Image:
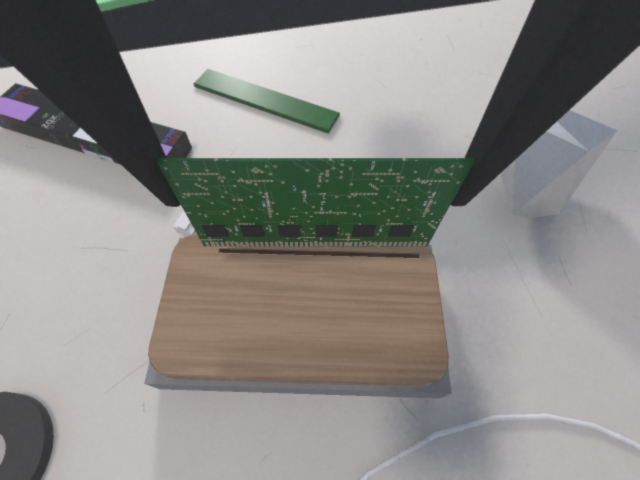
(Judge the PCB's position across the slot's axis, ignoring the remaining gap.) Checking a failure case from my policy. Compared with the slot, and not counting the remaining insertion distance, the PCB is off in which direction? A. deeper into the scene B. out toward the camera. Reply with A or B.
B
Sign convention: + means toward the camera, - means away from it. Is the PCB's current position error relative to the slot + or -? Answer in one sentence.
The error is +.
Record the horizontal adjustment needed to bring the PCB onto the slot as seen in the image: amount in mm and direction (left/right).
1.4 mm right
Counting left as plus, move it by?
-1.4 mm
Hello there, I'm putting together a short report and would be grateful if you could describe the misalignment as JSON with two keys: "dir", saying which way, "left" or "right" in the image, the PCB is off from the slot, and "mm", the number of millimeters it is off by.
{"dir": "left", "mm": 1.4}
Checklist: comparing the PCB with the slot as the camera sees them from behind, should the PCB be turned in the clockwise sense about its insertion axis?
Yes
